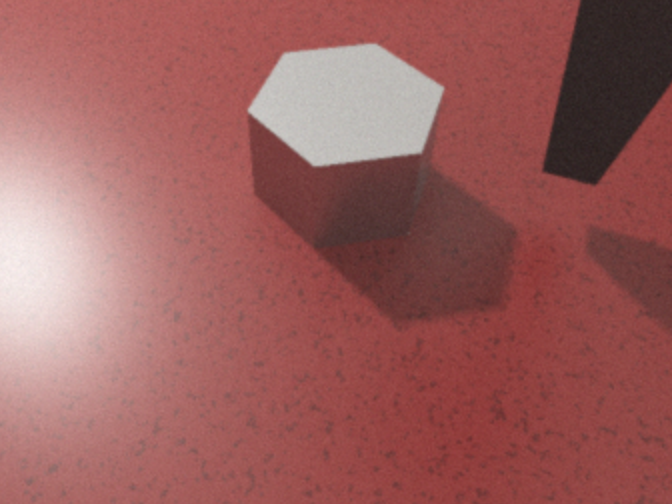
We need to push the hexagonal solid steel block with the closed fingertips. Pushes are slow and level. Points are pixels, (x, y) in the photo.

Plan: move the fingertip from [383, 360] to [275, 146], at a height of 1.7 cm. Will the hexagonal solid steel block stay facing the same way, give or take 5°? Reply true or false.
false
